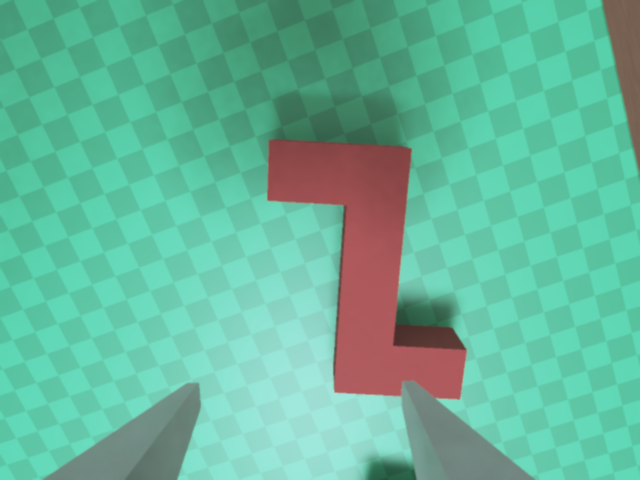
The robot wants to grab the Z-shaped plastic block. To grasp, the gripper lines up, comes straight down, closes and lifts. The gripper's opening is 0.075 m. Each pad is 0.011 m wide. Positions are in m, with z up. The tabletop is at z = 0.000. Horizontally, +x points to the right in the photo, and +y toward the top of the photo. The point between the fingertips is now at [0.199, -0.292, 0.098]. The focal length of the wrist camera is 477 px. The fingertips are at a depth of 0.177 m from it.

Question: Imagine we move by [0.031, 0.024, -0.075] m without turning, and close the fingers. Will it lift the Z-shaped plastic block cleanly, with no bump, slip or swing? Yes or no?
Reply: Yes
